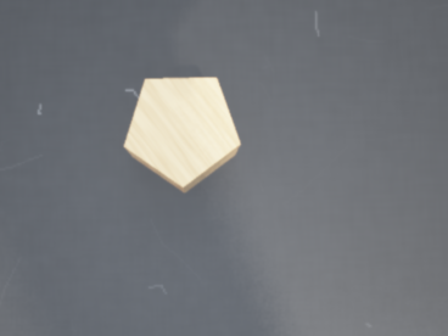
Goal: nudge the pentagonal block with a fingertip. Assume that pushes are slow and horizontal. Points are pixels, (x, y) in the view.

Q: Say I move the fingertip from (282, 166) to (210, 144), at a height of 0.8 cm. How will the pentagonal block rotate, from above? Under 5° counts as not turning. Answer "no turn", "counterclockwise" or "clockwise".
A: no turn
